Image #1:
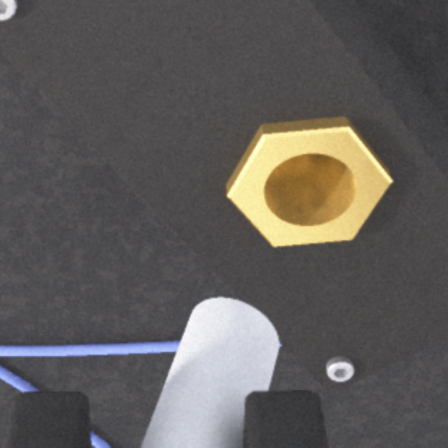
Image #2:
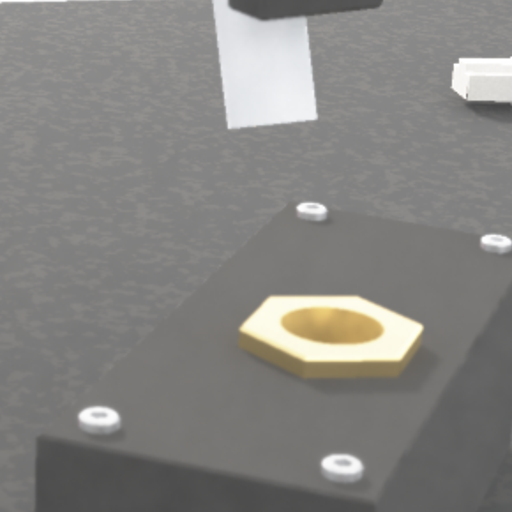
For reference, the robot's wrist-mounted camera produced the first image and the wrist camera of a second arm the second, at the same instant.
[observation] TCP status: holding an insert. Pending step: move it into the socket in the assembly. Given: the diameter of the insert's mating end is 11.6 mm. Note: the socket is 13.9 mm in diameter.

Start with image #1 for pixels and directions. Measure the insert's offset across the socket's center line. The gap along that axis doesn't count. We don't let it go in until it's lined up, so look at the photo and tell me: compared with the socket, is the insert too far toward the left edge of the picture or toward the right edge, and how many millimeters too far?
Toward the left edge, 13 mm
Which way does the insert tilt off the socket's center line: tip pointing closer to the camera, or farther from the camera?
farther
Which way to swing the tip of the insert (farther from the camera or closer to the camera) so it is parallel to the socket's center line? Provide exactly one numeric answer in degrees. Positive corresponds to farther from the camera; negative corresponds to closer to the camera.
-4
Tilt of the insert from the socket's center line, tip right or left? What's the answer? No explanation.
right
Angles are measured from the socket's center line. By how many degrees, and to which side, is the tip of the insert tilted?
19° to the right
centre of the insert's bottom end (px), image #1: (233, 333)
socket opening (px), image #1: (309, 190)
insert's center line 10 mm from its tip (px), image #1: (212, 401)
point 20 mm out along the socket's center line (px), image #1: (333, 298)
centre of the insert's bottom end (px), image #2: (272, 124)
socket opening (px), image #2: (332, 325)
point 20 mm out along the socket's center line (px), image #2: (345, 178)
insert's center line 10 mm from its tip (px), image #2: (263, 45)
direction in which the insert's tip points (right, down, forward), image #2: [0.10, 0.97, 0.21]
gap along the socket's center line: 24 mm
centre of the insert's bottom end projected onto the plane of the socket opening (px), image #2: (260, 295)
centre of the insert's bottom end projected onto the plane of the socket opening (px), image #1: (222, 201)
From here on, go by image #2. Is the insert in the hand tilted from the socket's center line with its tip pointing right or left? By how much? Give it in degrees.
11° right
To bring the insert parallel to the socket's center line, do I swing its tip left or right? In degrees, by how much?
11° left
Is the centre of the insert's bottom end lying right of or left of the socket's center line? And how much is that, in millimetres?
10 mm left
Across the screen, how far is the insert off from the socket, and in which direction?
10 mm to the left
